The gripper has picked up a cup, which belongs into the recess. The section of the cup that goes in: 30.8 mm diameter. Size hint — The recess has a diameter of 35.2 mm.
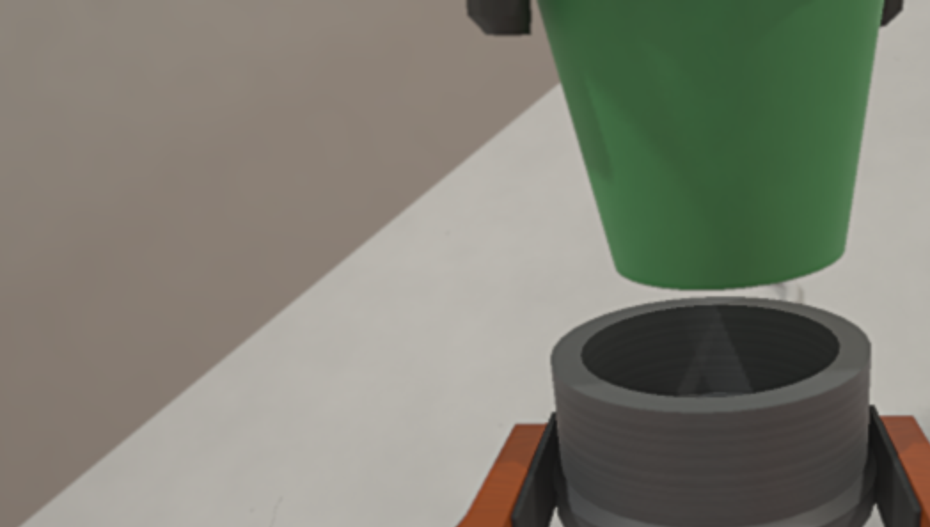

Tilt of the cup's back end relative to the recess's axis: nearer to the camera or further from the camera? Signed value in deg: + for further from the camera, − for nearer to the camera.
-1

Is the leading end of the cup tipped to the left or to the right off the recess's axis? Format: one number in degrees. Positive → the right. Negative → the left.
3

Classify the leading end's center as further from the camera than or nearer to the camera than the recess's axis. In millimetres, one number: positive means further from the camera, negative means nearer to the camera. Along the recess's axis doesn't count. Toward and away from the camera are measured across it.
3.3

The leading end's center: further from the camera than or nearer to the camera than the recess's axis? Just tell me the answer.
Further

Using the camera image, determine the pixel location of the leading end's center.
[728, 253]

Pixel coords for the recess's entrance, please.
[709, 345]

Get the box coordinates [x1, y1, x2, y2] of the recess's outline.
[580, 304, 840, 397]

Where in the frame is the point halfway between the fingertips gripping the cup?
[700, 30]

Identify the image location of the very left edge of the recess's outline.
[581, 349]

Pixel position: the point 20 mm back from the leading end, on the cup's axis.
[718, 96]

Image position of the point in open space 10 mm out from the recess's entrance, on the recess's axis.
[707, 274]

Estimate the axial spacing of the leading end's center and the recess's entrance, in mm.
11.8 mm

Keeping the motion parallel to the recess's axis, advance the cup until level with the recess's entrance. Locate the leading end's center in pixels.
[730, 336]
